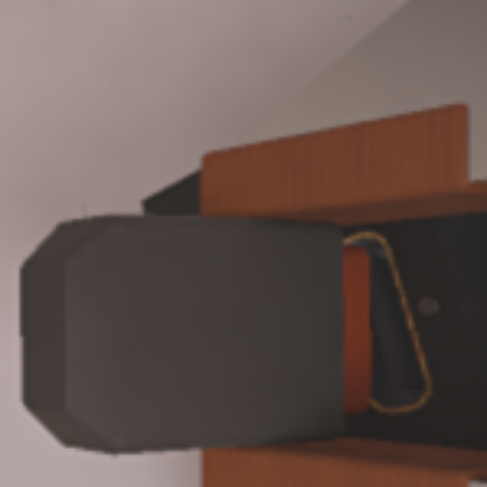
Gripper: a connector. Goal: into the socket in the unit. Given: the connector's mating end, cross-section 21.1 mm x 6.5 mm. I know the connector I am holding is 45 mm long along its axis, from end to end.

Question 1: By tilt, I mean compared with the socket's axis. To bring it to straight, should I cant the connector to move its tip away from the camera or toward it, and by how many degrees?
Tip away from the camera, 3.4°
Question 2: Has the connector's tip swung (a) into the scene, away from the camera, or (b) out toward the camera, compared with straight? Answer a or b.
b
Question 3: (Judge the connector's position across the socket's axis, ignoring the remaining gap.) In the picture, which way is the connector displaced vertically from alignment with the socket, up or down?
Down
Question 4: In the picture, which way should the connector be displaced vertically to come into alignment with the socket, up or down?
Up
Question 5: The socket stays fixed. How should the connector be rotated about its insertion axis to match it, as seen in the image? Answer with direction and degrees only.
counterclockwise 16.4 degrees
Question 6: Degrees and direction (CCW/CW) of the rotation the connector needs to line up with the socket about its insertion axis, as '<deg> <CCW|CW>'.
16.4 CCW
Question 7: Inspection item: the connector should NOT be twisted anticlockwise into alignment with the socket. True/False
False
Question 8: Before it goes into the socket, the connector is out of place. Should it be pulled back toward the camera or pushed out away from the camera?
Pulled back
